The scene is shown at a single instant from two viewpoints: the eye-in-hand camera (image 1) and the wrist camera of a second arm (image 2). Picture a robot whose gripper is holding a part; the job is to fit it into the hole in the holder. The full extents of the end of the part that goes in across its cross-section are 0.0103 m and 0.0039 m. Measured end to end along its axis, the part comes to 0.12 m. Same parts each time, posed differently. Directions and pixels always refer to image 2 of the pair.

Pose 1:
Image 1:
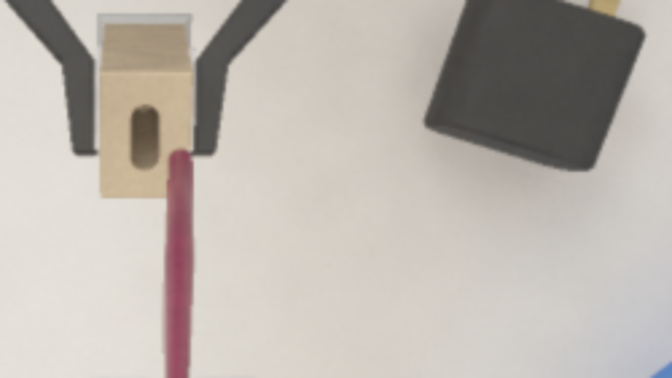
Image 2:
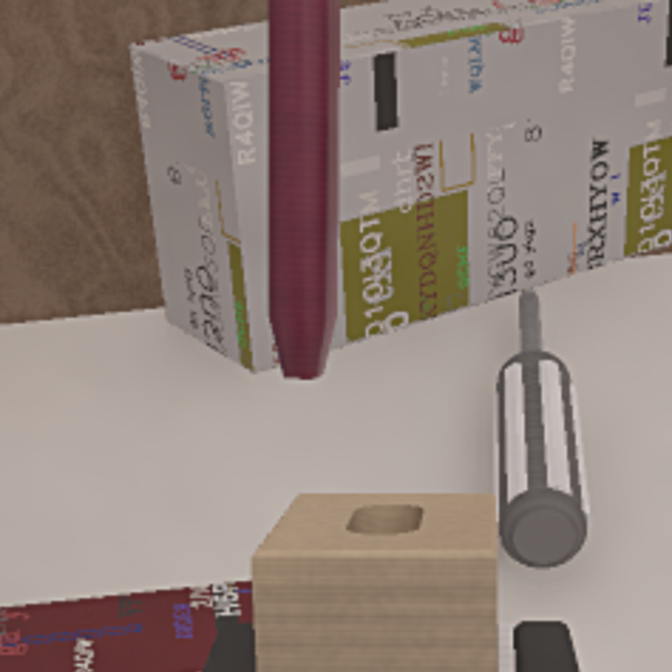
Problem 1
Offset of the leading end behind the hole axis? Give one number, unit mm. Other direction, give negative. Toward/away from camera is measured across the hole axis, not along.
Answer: 2.8
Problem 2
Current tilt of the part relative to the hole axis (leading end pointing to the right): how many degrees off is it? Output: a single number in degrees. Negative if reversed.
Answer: -3
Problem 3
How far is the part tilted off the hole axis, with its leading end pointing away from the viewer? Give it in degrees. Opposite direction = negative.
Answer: -1
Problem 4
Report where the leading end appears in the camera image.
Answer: (303, 375)
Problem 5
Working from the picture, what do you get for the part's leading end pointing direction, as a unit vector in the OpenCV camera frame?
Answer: [-0.04, 0.96, 0.27]
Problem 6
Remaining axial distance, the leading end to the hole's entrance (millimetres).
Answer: 9.6 mm

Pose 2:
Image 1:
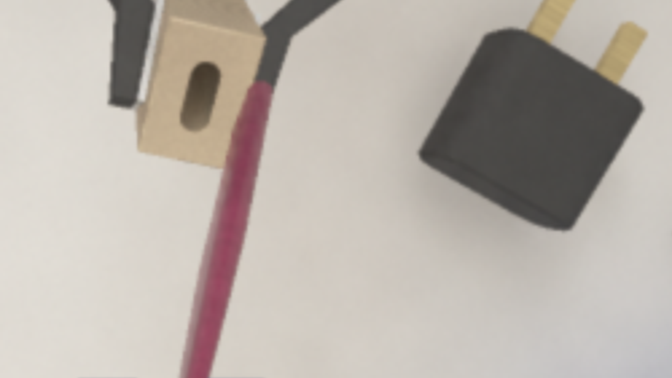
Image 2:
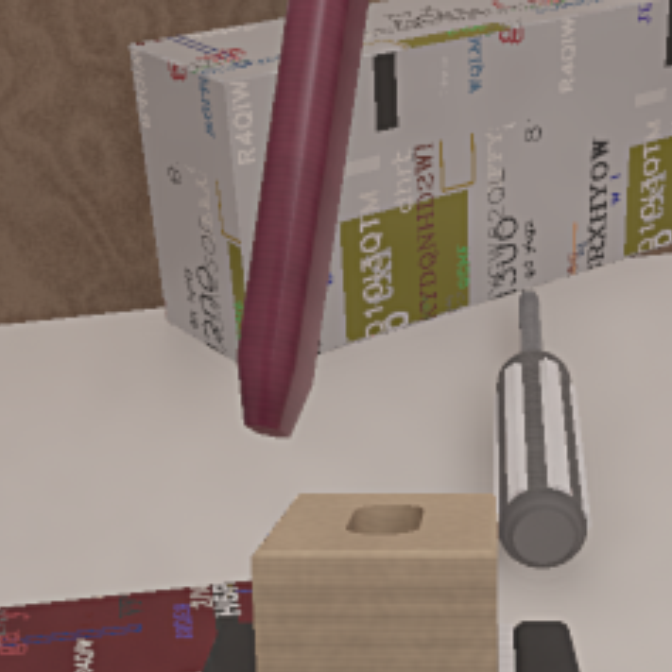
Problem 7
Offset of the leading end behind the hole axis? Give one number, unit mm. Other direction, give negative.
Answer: -2.3
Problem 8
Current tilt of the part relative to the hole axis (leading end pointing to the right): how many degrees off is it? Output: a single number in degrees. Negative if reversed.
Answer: -11
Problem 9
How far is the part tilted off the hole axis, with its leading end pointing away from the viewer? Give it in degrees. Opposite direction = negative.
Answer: -13
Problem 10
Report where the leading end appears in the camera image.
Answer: (267, 431)
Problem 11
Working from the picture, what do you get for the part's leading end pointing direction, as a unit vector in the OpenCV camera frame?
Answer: [-0.15, 0.99, 0.04]
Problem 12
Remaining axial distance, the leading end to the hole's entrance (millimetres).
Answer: 6.4 mm

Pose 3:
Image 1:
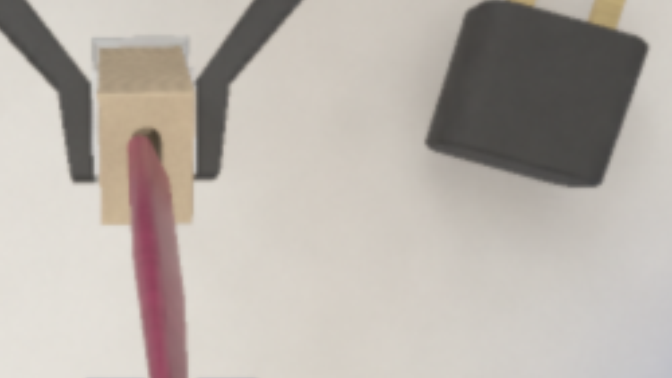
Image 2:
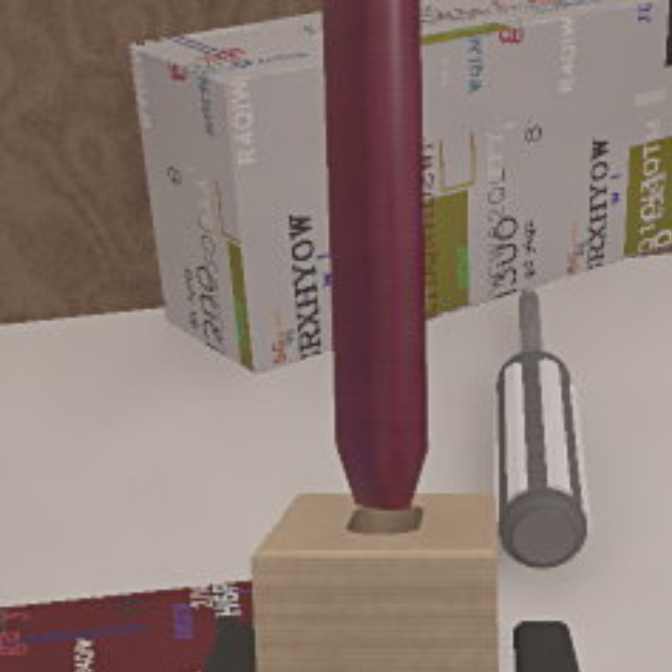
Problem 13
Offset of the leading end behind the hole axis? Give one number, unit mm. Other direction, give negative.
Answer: -1.4
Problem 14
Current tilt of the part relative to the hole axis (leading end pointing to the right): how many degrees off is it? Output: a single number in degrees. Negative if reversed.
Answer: 0
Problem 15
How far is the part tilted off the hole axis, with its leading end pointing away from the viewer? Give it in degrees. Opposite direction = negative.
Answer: -5
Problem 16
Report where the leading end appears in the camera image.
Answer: (382, 506)
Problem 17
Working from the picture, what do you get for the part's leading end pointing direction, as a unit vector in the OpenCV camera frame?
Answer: [0.01, 0.98, 0.20]
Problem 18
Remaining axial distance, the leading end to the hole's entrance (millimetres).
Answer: 1.1 mm

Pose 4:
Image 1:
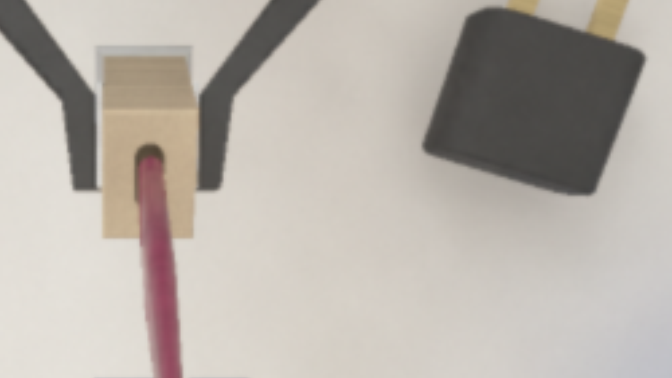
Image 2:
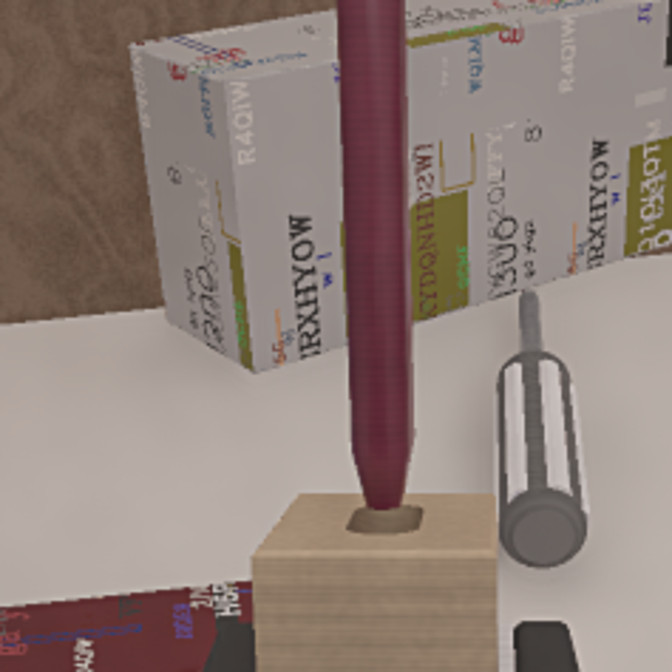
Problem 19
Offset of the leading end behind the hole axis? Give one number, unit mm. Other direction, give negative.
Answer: 0.0
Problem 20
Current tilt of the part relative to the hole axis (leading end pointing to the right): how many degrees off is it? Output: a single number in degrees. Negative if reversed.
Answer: 0
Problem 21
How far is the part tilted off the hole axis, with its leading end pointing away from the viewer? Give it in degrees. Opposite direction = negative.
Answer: 0
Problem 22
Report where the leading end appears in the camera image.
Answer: (385, 502)
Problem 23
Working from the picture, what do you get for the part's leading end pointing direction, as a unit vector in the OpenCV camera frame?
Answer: [0.00, 0.96, 0.29]
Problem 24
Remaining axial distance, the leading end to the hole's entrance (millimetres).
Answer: 1.2 mm
